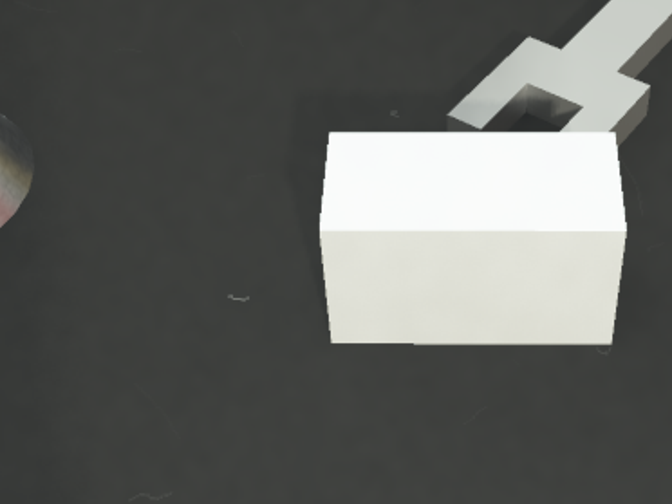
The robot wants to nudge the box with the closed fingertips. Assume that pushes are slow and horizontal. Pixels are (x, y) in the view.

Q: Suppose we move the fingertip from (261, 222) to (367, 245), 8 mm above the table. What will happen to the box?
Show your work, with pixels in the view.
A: In the view, it goes mostly right.
The center of mass is at (471, 239). Projected to the push's height, it's at (471, 269).
The push's line passes through the center of mass.
Pushing right, through the center of mass, slides it with almost no turn.
Answer: It slides along with almost no turn.
